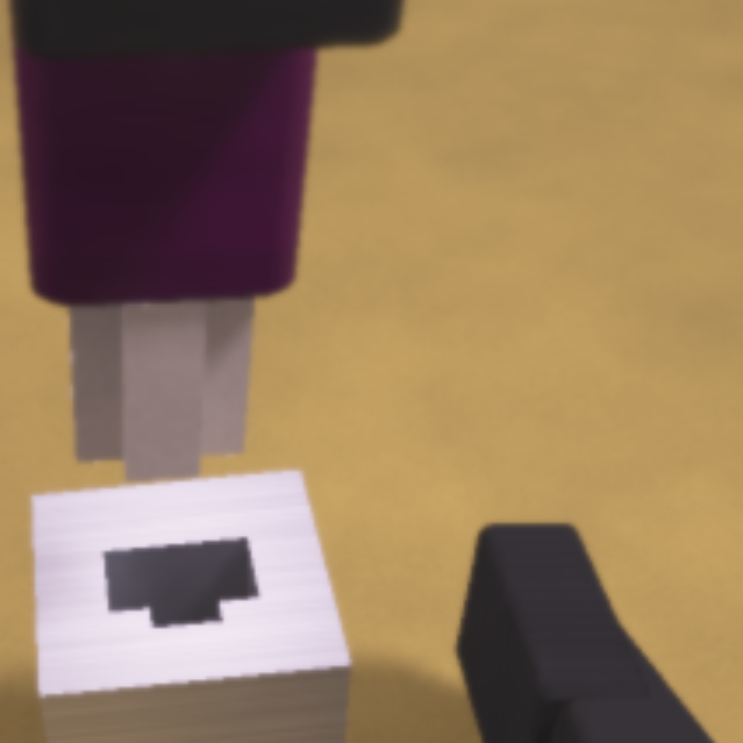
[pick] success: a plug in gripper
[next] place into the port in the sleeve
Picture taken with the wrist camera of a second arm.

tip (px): (156, 428)
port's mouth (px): (179, 574)
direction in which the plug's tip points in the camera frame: [0.00, 0.68, 0.73]
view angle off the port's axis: 46°
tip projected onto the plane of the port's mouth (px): (166, 611)
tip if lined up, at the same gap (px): (171, 391)

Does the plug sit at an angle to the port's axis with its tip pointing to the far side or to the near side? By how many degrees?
far side, 3°

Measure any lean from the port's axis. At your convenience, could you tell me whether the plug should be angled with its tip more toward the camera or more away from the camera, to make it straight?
Toward

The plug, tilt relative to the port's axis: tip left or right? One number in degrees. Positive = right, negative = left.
-3

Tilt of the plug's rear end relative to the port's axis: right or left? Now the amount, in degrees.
right, 3°

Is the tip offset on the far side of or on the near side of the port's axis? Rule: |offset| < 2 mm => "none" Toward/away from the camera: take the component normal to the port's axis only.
near side

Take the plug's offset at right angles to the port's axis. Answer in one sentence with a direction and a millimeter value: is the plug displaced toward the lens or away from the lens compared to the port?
It is displaced 4.2 mm toward the lens.

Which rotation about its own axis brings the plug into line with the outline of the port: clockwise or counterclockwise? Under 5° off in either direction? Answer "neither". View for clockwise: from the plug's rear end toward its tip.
neither
